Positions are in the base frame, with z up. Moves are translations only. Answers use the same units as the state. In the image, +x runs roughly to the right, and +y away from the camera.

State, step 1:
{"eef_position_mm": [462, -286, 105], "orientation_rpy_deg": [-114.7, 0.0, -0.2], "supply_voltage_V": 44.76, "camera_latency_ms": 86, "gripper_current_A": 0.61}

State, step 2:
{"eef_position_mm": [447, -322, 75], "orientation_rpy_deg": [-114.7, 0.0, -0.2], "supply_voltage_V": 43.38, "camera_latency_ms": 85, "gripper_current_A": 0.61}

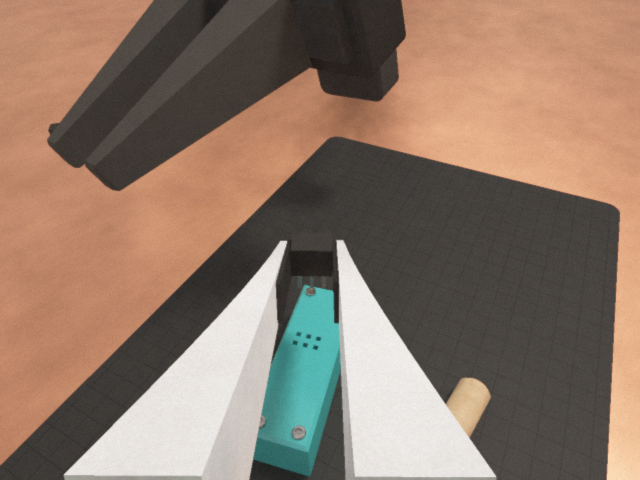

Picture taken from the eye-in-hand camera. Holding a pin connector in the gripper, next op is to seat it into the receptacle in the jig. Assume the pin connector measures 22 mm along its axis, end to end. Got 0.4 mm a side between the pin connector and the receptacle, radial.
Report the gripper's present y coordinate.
-322
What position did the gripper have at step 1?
[462, -286, 105]
